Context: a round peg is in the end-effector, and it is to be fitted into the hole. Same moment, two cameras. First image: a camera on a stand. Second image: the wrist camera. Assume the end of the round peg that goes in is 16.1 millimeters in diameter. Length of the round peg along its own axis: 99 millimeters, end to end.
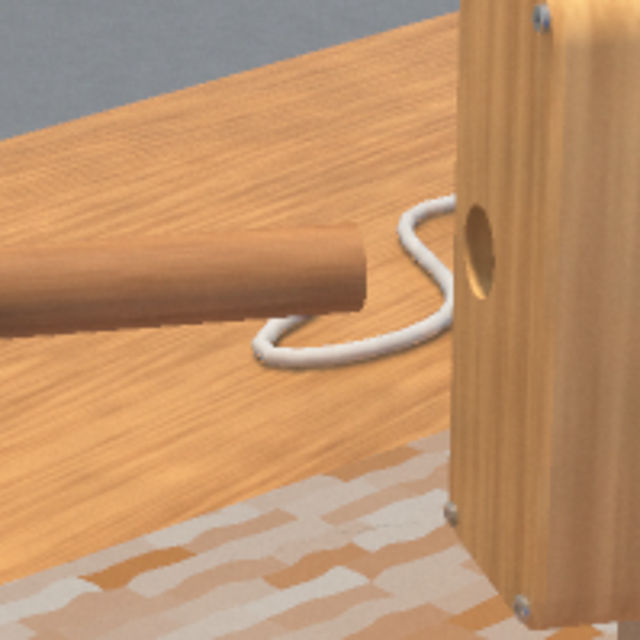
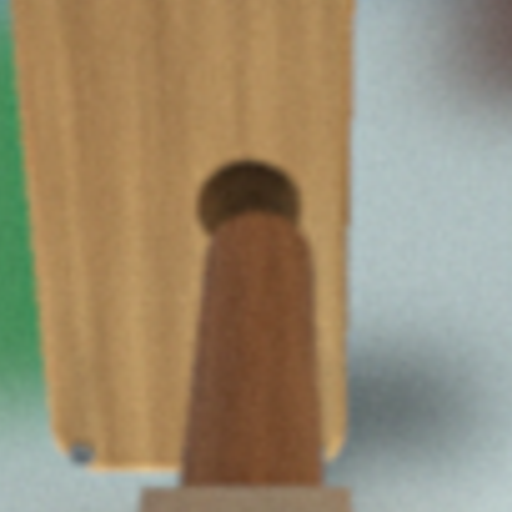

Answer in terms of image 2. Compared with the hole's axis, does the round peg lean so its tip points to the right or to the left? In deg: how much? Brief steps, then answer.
Tip at (259, 263)
50 mm back along its center line: (251, 473)
If it were straight, that would be at (251, 472)
The difference has a component of 0.2 px to the left
At about 8.95 px/mm, that's 0.2 / 8.95 = 0.0 mm
Its rear end leans asin(0.0 / 50) = 0° that way
=> 0 degrees
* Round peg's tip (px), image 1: (355, 267)
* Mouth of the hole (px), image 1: (479, 251)
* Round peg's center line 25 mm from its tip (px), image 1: (217, 276)
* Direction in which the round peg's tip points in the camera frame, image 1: [0.98, -0.07, 0.17]
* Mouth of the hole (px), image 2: (249, 208)
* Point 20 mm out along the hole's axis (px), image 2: (246, 267)
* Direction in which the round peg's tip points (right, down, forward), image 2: [0.00, -0.45, 0.89]
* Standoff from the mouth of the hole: 22.3 mm
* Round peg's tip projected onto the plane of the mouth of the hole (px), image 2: (261, 198)
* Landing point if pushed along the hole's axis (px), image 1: (475, 258)
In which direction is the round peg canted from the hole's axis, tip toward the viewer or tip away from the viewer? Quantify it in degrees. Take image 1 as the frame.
0 degrees
